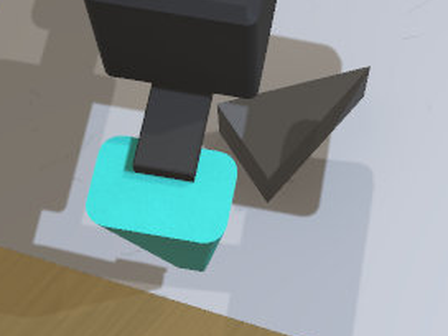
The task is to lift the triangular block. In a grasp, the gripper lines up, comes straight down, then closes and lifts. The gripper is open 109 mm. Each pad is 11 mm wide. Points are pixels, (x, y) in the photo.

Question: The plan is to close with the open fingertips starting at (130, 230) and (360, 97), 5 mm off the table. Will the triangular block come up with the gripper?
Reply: No
